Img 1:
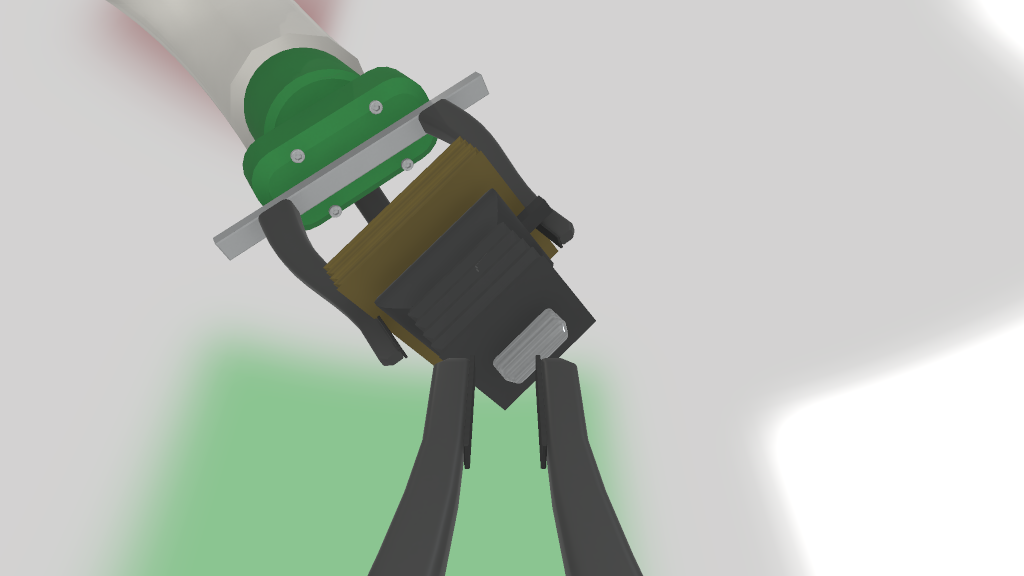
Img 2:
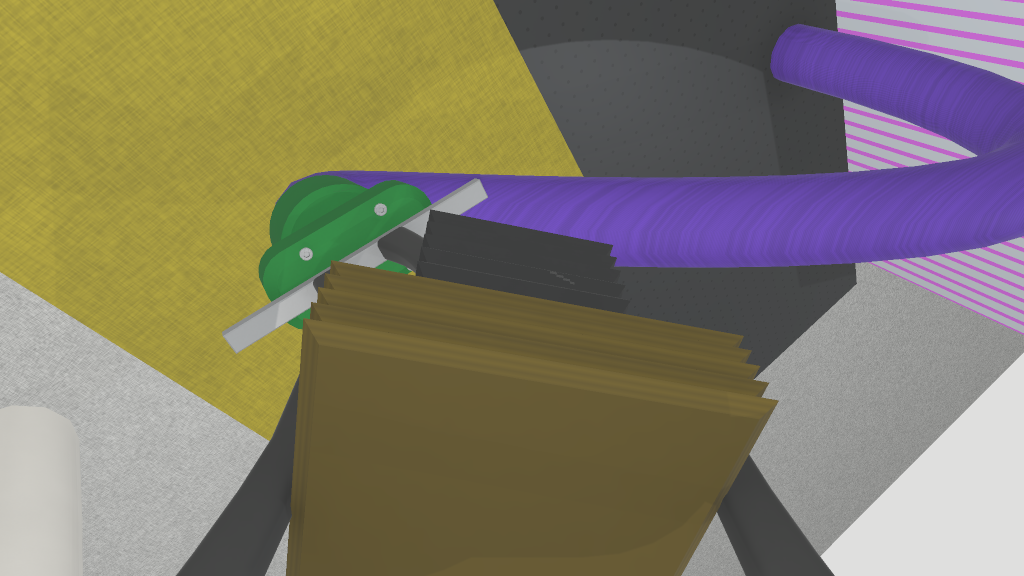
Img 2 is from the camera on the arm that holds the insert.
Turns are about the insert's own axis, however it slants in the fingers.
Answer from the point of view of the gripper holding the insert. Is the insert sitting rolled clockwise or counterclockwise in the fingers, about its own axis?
clockwise

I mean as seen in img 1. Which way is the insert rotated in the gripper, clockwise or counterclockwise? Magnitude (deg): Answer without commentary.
counterclockwise, 12°
